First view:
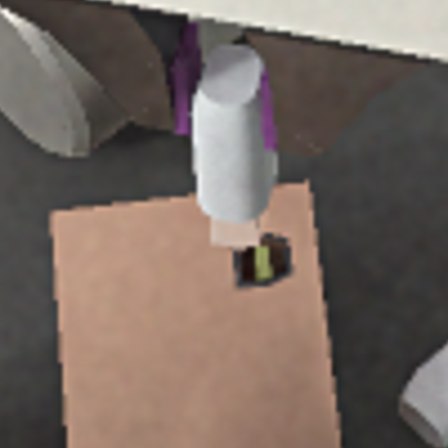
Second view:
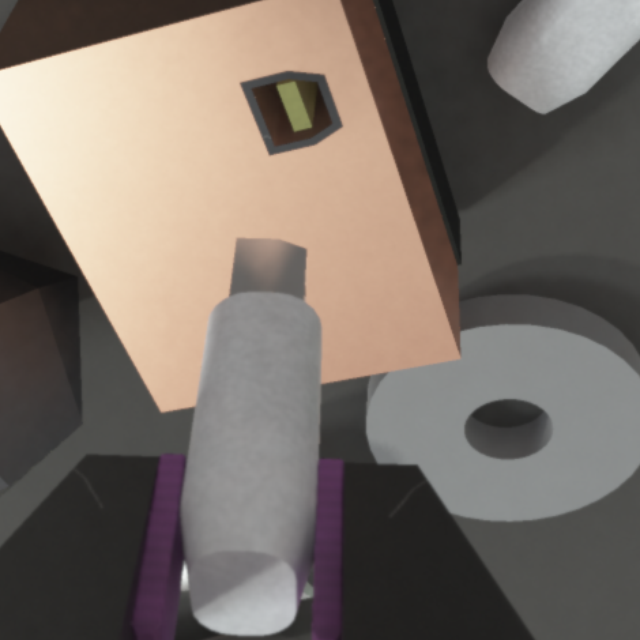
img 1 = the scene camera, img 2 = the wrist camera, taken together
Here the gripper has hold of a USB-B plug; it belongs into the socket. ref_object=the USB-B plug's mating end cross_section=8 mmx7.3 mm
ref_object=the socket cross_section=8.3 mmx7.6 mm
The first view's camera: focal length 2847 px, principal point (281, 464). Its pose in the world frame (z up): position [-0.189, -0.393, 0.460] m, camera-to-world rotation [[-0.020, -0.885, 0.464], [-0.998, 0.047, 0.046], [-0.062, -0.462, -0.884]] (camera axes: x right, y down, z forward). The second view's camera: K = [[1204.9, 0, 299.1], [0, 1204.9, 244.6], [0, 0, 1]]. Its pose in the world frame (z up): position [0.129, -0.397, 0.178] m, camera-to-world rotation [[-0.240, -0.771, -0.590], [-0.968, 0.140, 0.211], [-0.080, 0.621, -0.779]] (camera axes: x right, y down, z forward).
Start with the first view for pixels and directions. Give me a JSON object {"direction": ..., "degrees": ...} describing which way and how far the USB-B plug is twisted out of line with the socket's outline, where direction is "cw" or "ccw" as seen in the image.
{"direction": "cw", "degrees": 19}
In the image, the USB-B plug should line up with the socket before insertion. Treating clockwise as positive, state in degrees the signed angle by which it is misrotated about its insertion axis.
+19°
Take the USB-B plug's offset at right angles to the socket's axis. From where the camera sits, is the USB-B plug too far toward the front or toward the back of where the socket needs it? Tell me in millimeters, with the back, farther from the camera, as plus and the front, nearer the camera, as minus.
-6.2 mm
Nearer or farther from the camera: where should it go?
farther
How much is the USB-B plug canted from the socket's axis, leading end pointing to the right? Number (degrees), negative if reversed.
-3
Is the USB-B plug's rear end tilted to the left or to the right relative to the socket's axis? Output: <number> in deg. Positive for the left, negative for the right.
-3
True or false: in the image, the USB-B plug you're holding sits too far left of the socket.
True
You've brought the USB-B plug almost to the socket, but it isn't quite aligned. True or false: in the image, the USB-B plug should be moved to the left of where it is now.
False
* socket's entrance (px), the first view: (262, 259)
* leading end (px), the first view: (240, 227)
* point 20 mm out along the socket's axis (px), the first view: (253, 193)
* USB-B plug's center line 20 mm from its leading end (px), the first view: (236, 156)
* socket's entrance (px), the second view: (294, 110)
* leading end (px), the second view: (272, 267)
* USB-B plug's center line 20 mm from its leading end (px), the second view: (260, 403)
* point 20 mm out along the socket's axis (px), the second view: (277, 215)
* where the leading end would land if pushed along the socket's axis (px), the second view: (289, 158)
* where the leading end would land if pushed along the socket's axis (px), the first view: (249, 293)
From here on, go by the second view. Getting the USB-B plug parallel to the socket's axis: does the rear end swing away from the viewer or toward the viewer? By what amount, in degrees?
1 degree away
